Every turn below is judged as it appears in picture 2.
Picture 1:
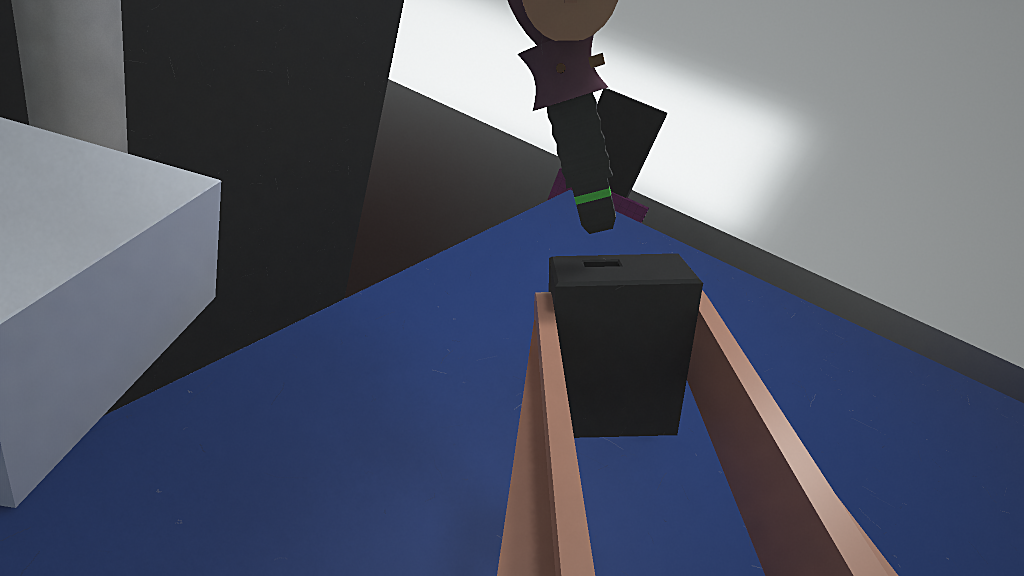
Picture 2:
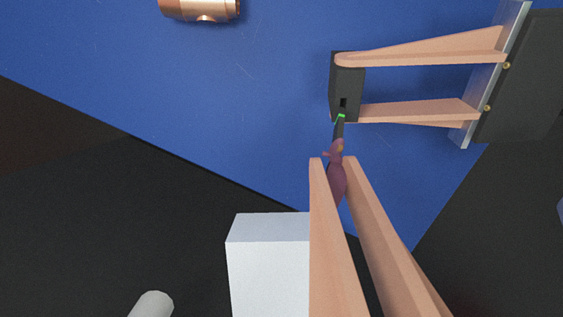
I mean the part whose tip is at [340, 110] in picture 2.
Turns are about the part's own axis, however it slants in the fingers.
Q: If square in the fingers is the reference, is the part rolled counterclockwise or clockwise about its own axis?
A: clockwise
